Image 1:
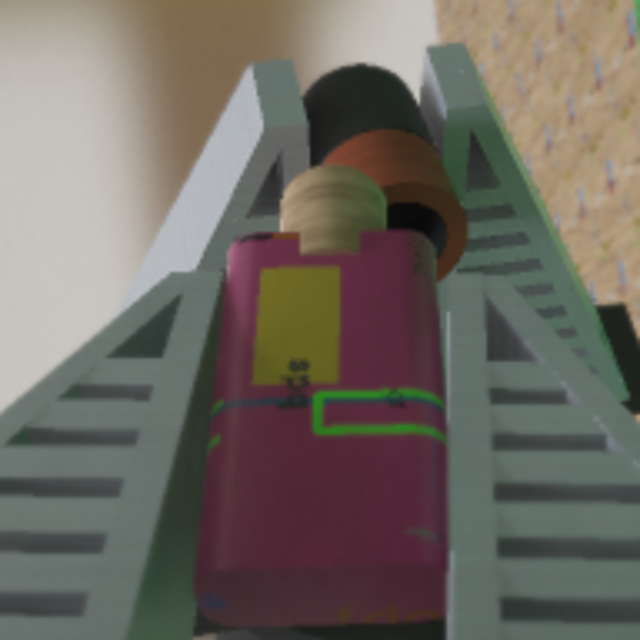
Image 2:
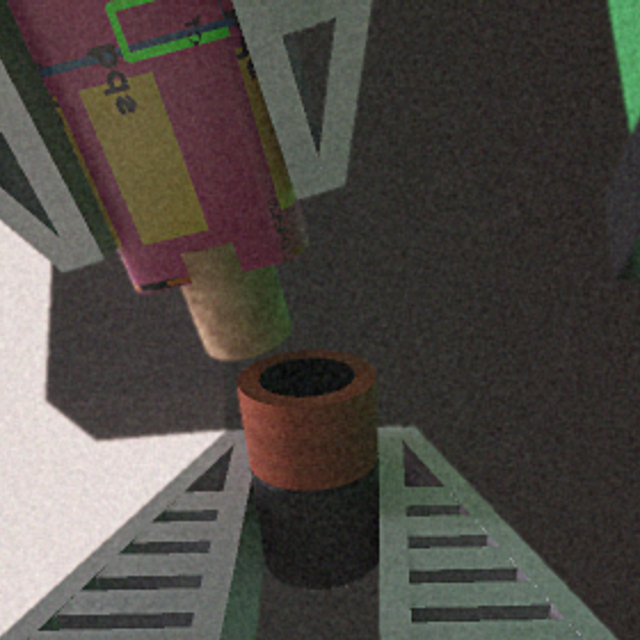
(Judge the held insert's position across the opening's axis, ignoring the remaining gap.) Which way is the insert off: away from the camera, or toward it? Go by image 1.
toward

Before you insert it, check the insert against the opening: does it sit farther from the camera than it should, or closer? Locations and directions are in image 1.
Closer

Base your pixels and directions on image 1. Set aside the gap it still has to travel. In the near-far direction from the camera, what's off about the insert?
It's too near the camera.

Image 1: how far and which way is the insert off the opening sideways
4.9 mm left

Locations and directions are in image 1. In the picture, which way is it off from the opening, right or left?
left

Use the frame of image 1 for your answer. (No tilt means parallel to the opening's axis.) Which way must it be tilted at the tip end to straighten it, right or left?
left

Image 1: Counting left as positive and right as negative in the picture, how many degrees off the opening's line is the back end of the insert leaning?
12°

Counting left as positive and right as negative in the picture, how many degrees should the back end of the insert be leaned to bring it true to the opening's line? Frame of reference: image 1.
-12°
